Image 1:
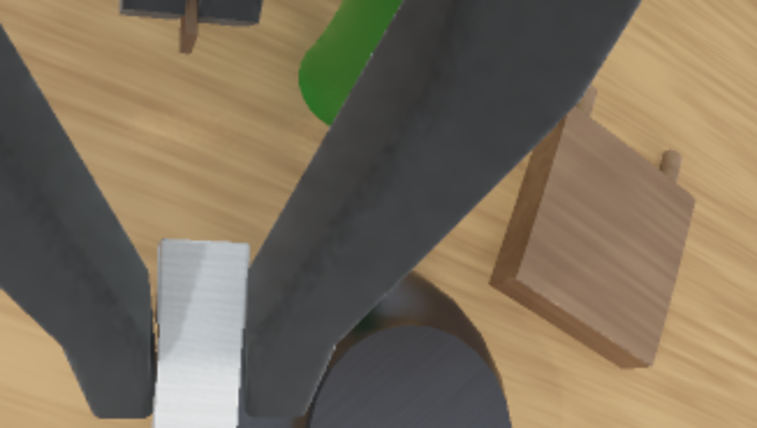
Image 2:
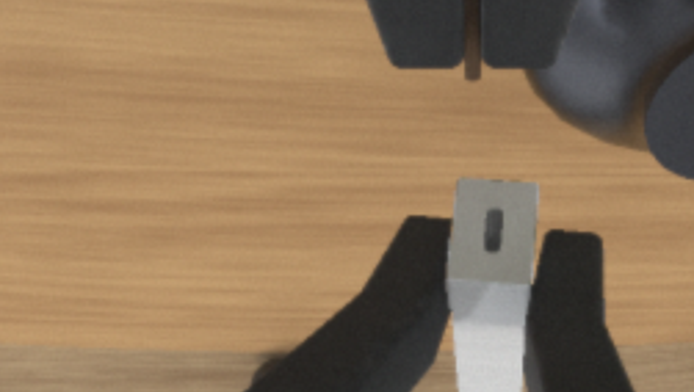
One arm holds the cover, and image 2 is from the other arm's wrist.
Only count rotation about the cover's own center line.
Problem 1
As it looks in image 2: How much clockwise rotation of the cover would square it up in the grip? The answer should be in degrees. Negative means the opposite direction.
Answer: 3
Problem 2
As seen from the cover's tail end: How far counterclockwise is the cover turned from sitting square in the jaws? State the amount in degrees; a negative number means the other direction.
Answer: -3
